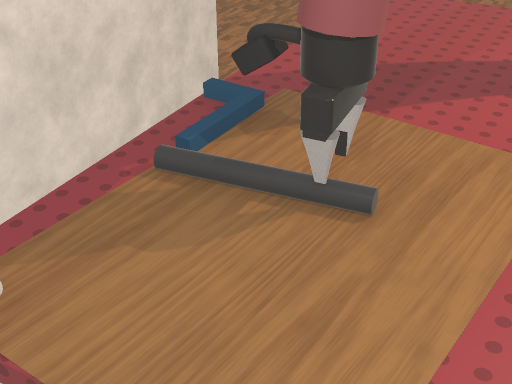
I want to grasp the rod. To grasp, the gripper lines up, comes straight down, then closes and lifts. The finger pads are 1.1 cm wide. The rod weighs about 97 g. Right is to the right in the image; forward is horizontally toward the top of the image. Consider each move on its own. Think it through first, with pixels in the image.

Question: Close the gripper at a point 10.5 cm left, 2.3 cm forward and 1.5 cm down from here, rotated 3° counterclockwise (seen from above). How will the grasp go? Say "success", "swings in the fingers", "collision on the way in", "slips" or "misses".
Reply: Open fingertips: (209, 181) and (230, 157)
Their height above the table: 1.2 cm
Way in: clear.
The fingers overlap it by 1.3 cm from their tips.
Width at the pads: 2.4 cm
Once gripped, the pads press on it head-on.
Weight: about 97 g
Center of mass: (261, 177), 4.4 cm horizontally from the middle of where it's gripped
The pads can hold that.
Answer: success

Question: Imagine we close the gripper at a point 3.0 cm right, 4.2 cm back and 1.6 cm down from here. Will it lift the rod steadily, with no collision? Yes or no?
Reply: Open fingertips: (359, 221) and (376, 193)
Their height above the table: 1.0 cm
Way in: clear.
The fingers overlap it by 1.5 cm from their tips.
Width at the pads: 2.4 cm
Once gripped, the pads press on it head-on.
Weight: about 97 g
Center of mass: (261, 177), 10.7 cm horizontally from the middle of where it's gripped
The pads can hold that.
Answer: Yes

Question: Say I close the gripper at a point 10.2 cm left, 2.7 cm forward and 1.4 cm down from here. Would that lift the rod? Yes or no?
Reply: Open fingertips: (211, 178) and (234, 155)
Their height above the table: 1.3 cm
Way in: clear.
The fingers overlap it by 1.2 cm from their tips.
Width at the pads: 2.4 cm
Once gripped, the pads press on it about 5° from head-on.
Weight: about 97 g
Center of mass: (261, 177), 4.2 cm horizontally from the middle of where it's gripped
The pads can hold that.
Answer: Yes
